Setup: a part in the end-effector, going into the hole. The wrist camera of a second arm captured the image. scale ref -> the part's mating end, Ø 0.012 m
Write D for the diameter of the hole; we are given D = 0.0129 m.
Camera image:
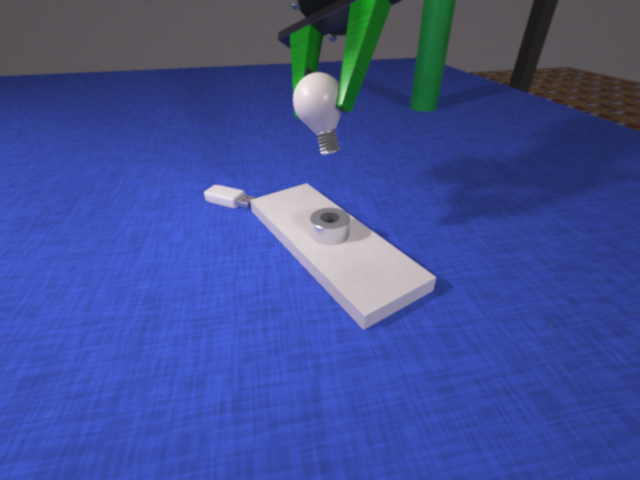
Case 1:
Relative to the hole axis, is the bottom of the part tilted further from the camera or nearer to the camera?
Nearer

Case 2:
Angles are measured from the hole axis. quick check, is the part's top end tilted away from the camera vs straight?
yes

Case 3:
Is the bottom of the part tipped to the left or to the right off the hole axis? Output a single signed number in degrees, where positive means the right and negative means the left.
14

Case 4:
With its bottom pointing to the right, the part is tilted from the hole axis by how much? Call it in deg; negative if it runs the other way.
14
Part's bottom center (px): (330, 151)
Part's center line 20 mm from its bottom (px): (322, 115)
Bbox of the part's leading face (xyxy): [320, 148, 340, 154]
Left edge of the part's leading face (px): (320, 154)

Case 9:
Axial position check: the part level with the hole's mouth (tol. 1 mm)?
No
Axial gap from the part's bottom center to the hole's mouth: 44 mm
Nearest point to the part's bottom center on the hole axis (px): (330, 152)
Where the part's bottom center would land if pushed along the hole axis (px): (330, 217)
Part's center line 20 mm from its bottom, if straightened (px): (330, 115)
